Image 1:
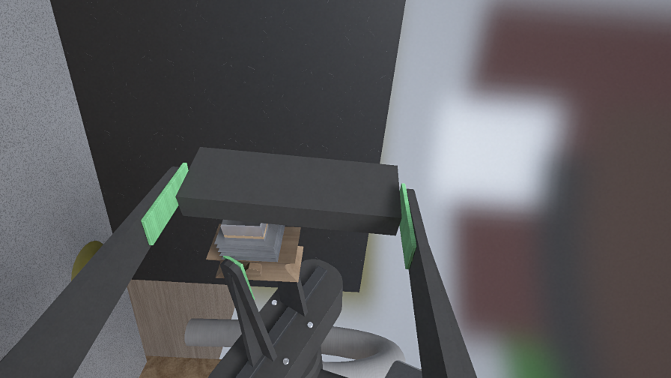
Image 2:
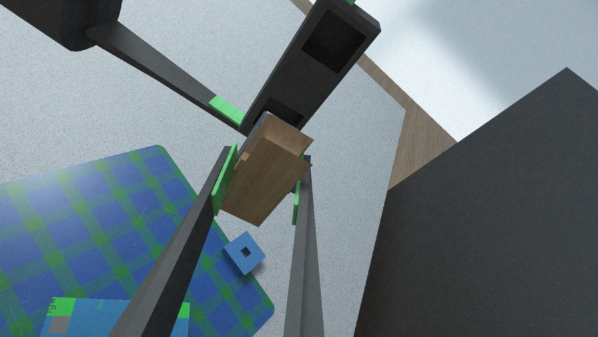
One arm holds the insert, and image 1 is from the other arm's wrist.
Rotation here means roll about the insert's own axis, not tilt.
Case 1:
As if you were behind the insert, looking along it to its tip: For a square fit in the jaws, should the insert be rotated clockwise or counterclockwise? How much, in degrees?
counterclockwise, 28°
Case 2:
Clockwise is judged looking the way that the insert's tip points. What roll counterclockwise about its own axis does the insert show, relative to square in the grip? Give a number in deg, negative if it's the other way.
-28
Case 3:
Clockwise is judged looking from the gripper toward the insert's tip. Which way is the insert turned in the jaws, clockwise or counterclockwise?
clockwise
